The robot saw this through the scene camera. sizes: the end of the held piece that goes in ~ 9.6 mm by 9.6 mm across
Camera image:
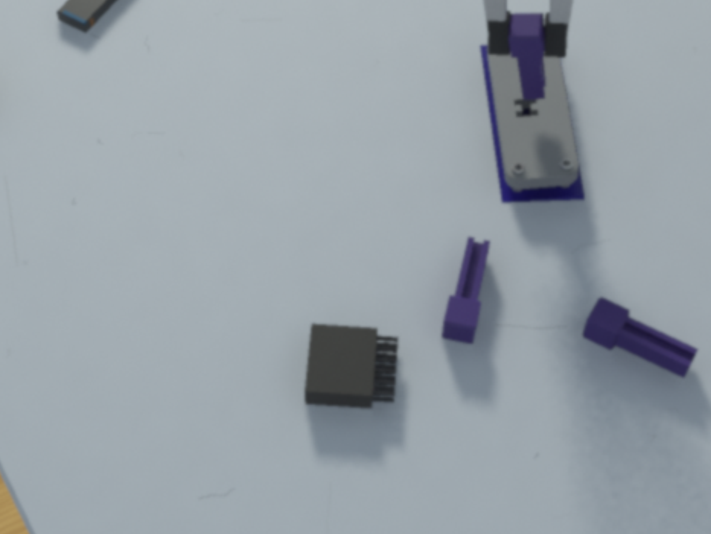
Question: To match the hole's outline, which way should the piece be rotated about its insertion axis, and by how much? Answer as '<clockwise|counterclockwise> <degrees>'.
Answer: counterclockwise 10.8

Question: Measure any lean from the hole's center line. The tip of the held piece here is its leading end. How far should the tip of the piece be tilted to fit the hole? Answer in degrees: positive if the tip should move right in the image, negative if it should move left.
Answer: -6.7°

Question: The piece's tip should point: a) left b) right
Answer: a

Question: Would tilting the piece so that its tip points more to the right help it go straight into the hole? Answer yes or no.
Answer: no

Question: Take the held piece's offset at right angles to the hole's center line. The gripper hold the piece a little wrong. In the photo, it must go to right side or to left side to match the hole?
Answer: Left side

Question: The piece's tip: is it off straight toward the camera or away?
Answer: Away, by 4.7°.
